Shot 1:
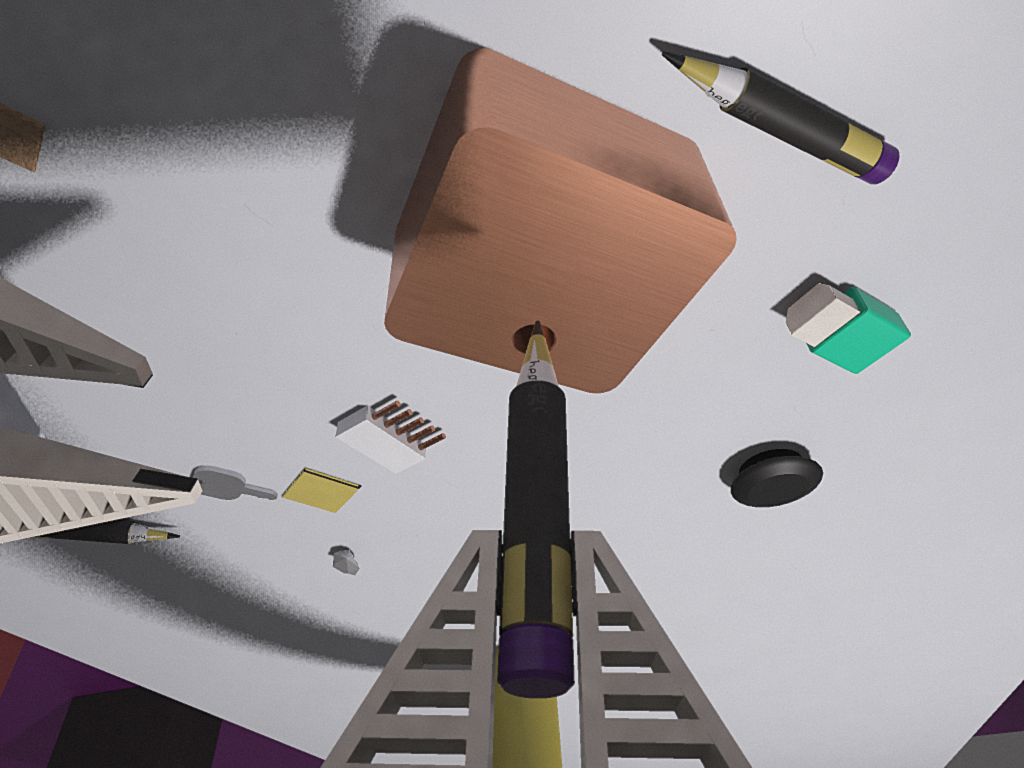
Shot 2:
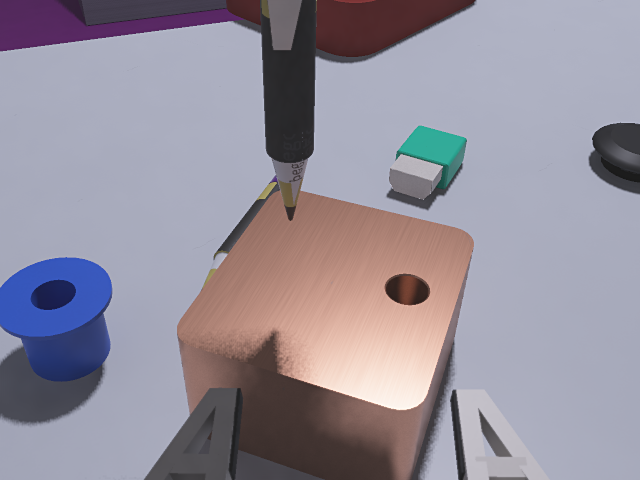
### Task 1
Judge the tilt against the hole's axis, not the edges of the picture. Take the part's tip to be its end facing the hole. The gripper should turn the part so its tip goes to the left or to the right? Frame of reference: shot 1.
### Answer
So the tip goes to the left.

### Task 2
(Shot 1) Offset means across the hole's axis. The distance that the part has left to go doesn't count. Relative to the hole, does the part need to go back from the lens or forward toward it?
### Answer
Back from the lens, 38.4 mm.
